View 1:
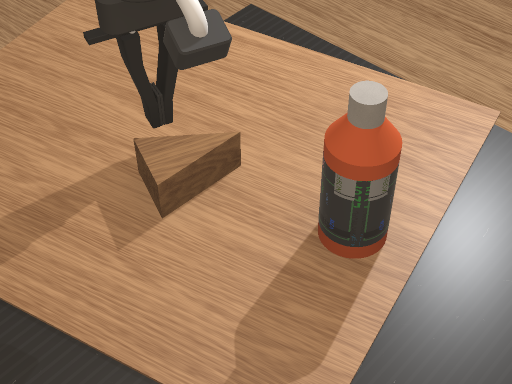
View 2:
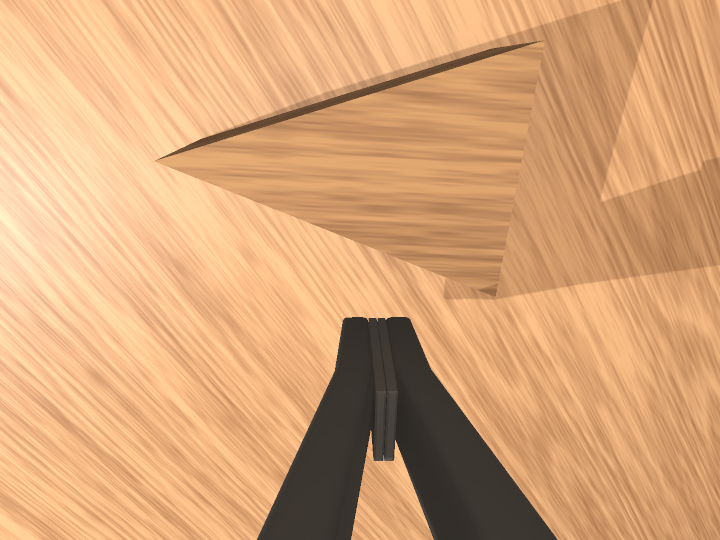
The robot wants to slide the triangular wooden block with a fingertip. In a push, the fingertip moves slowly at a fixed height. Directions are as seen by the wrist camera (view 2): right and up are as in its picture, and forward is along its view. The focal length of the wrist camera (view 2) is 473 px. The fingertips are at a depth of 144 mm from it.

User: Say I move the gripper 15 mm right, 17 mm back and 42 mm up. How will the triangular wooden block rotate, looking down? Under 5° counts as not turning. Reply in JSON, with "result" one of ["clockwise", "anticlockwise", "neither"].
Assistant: {"result": "anticlockwise"}

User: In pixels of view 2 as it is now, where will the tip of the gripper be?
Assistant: (432, 202)

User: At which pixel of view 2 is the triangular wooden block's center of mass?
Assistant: (391, 160)

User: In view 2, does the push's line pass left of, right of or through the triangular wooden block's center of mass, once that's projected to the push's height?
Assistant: Right of it
